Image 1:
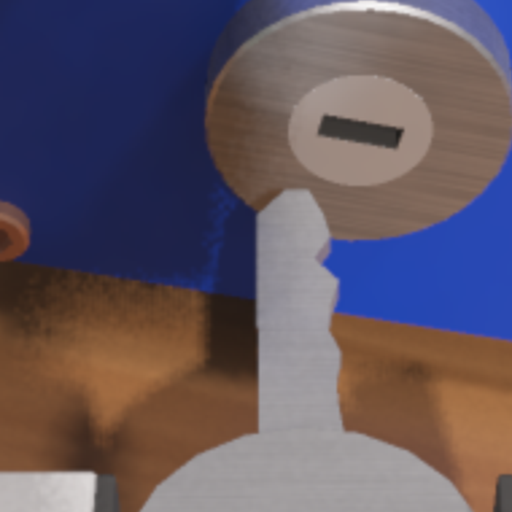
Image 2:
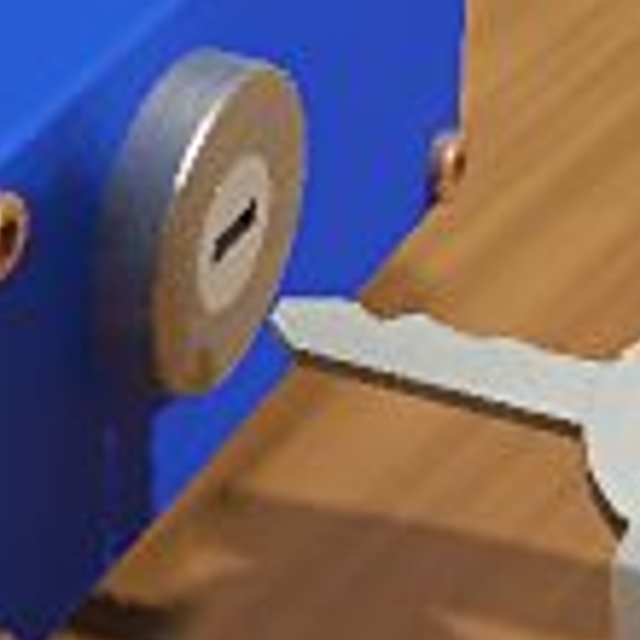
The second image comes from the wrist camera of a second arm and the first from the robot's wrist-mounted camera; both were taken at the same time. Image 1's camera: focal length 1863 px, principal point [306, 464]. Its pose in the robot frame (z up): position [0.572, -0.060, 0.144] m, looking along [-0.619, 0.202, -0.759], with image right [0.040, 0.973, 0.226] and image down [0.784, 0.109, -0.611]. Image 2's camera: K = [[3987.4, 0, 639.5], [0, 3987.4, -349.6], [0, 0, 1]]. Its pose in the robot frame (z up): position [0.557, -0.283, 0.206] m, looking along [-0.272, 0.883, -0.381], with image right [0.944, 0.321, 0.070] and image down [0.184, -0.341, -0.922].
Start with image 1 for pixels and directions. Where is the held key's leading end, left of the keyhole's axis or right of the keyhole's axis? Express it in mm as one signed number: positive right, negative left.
-5.7
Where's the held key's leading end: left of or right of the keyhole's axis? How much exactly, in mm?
5.7 mm left
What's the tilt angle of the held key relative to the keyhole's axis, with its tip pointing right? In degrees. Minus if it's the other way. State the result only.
-1
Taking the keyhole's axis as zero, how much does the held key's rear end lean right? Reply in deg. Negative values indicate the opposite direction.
1
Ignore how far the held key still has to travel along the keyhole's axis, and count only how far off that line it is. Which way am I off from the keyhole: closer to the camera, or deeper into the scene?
Deeper into the scene.
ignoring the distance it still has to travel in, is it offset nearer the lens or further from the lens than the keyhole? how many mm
further from the lens, 2.0 mm
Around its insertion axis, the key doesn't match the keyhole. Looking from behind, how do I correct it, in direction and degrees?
Clockwise by 13°
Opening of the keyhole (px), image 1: [360, 131]
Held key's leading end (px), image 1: [296, 198]
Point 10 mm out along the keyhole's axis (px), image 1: [362, 209]
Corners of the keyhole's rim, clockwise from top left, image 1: [323, 113], [404, 128], [397, 149], [316, 135]
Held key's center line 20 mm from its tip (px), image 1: [300, 370]
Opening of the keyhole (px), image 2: [233, 232]
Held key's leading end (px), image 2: [276, 317]
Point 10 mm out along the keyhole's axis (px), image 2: [346, 263]
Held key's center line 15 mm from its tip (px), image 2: [450, 363]
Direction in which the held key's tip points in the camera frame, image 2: [-0.94, -0.19, 0.29]
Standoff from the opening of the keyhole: 6.4 mm
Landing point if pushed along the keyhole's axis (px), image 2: [204, 297]
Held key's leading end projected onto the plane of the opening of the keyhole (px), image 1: [296, 149]
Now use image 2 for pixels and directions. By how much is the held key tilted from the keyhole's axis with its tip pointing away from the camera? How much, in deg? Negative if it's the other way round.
-1
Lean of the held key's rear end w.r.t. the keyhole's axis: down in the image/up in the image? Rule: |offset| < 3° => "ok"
ok
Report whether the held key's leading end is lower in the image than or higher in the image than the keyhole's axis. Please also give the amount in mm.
5.6 mm lower
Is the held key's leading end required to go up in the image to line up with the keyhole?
Yes
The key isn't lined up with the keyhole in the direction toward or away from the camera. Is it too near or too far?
Too near
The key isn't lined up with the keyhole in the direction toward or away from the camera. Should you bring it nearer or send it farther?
Farther
